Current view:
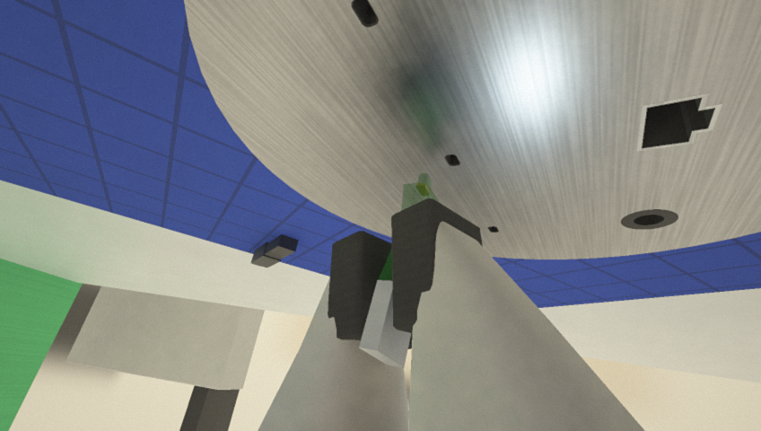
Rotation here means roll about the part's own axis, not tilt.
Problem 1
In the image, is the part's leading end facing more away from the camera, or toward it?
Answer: away
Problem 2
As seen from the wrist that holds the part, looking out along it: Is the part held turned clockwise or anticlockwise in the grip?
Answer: clockwise
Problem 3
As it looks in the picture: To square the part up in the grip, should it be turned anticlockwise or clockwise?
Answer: anticlockwise
